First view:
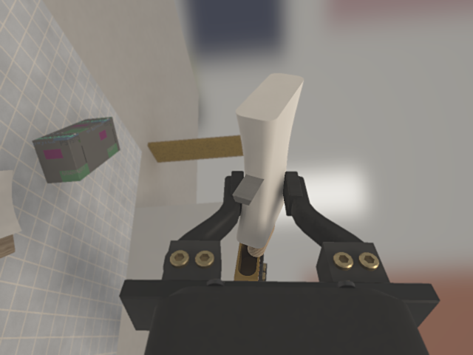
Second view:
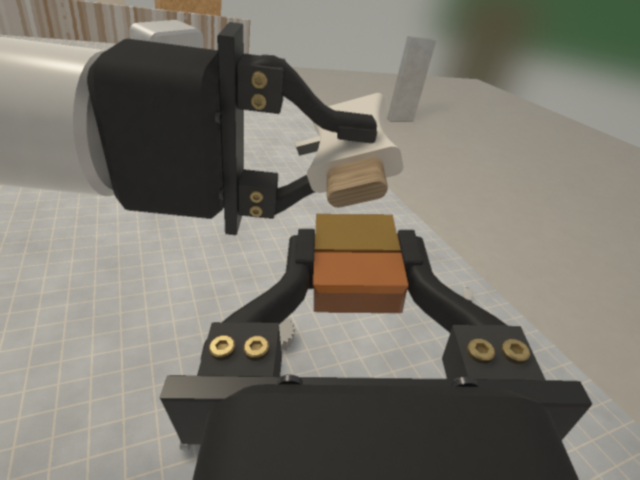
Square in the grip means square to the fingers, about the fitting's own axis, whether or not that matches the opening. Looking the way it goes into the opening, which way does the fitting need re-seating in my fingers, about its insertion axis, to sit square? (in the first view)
Counterclockwise
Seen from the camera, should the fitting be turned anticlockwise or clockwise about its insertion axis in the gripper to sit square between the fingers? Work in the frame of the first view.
Anticlockwise
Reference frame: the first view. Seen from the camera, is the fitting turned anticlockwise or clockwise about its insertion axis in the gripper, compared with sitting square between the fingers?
Clockwise
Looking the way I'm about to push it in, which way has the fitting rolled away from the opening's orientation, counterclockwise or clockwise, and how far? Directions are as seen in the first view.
Clockwise, 16°.
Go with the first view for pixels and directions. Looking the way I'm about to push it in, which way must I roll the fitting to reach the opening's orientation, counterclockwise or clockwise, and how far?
Counterclockwise, 16°.
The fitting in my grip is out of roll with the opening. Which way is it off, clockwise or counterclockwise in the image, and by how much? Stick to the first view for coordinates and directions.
Clockwise, by 16°.
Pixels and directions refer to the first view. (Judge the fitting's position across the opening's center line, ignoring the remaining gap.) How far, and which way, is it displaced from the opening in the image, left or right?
6 mm right
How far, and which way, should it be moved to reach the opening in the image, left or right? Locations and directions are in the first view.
6 mm left
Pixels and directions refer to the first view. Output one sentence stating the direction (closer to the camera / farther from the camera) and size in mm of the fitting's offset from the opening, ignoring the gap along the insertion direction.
The fitting is 2 mm farther from the camera.
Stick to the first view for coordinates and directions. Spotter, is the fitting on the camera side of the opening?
No
